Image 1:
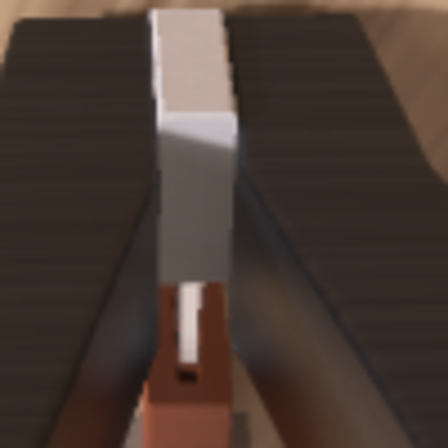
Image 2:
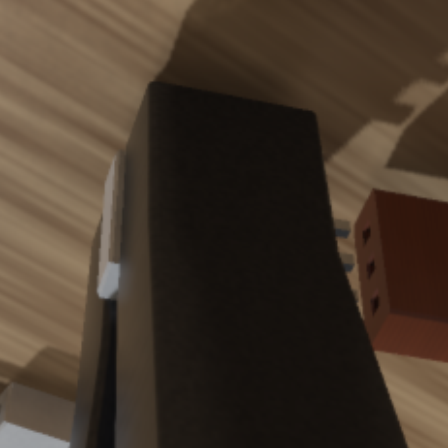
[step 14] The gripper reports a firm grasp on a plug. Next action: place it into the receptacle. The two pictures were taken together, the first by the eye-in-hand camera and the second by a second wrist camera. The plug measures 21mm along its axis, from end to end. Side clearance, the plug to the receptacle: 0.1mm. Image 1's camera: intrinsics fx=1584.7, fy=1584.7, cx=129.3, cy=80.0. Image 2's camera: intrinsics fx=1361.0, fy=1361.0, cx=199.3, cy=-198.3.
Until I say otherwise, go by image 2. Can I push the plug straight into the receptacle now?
Yes. It's lined up and straight, so slide it straight in.
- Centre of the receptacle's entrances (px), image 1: (186, 336)
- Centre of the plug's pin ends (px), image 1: (185, 319)
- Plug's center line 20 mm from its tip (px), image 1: (191, 77)
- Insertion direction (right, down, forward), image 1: [0.00, 0.82, 0.58]
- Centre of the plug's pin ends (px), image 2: (352, 263)
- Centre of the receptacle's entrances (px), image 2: (370, 266)
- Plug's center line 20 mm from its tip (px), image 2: (123, 223)
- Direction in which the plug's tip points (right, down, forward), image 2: [0.97, 0.22, 0.15]
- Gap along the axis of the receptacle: 2 mm
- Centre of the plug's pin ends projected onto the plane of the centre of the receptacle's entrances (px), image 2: (370, 266)
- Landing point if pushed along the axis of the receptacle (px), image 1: (184, 336)
